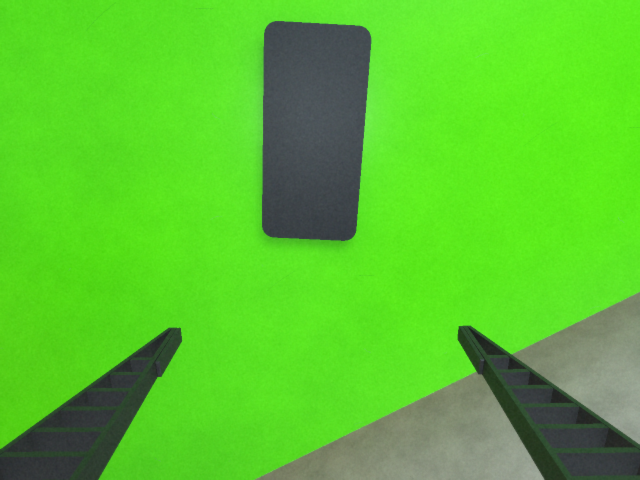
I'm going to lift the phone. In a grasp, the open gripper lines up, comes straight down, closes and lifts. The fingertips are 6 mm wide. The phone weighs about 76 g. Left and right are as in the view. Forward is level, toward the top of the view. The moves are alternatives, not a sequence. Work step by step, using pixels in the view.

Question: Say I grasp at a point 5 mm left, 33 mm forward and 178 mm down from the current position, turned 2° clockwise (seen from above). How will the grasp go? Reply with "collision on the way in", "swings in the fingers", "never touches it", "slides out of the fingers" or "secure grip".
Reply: Open fingertips: [243, 169] and [379, 173]
Their height above the table: 5 mm
Way in: clear.
The fingers overlap it by 4 mm from their tips.
Width at the pads: 71 mm
Once gripped, the pads press on it head-on.
Weight: about 76 g
Center of mass: [313, 138], 24 mm horizontally from the middle of where it's gripped
The pads can hold that.
Answer: secure grip

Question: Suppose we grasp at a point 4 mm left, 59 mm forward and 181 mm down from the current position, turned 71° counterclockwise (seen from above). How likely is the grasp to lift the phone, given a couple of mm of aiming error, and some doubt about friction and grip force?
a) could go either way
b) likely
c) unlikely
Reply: Open fingertips: [292, 198] and [336, 64]
Their height above the table: 2 mm
Way in: a finger hits the phone at [288, 200].
Answer: c

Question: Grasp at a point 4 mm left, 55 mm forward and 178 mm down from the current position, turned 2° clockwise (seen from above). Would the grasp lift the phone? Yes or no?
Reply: Open fingertips: [244, 138] and [382, 141]
Their height above the table: 5 mm
Way in: clear.
The fingers overlap it by 4 mm from their tips.
Width at the pads: 71 mm
Once gripped, the pads press on it head-on.
Weight: about 76 g
Center of mass: [313, 138], 3 mm horizontally from the middle of where it's gripped
The pads can hold that.
Answer: Yes

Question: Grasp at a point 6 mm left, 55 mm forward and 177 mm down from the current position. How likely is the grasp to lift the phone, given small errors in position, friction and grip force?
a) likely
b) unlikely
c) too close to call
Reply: Open fingertips: [241, 140] and [380, 139]
Their height above the table: 5 mm
Way in: clear.
The fingers overlap it by 4 mm from their tips.
Width at the pads: 71 mm
Once gripped, the pads press on it head-on.
Weight: about 76 g
Center of mass: [313, 138], 3 mm horizontally from the middle of where it's gripped
The pads can hold that.
Answer: a

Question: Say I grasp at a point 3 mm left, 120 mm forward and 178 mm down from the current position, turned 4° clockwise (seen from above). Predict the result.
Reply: Open fingertips: [240, 37] and [387, 47]
Their height above the table: 4 mm
Way in: clear.
The fingers overlap it by 5 mm from their tips.
Width at the pads: 71 mm
Once gripped, the pads press on it head-on.
Weight: about 76 g
Center of mass: [313, 138], 63 mm horizontally from the middle of where it's gripped
The pads can hold that.
Answer: It's held firmly, and lifts cleanly.

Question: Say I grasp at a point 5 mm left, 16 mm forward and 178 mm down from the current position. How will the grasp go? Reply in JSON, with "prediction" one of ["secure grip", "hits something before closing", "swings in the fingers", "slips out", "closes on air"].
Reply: Open fingertips: [245, 193] and [378, 192]
Their height above the table: 5 mm
Way in: clear.
The fingers overlap it by 4 mm from their tips.
Width at the pads: 71 mm
Once gripped, the pads press on it head-on.
Weight: about 76 g
Center of mass: [313, 138], 40 mm horizontally from the middle of where it's gripped
The pads can hold that.
Answer: {"prediction": "secure grip"}

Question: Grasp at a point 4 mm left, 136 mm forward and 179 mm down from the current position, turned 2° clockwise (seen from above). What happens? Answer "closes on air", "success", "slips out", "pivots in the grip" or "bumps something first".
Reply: Open fingertips: [238, 14] and [388, 18]
Their height above the table: 3 mm
Way in: clear.
Between the pads: nothing. They close 1 mm to the side of it.
Answer: closes on air
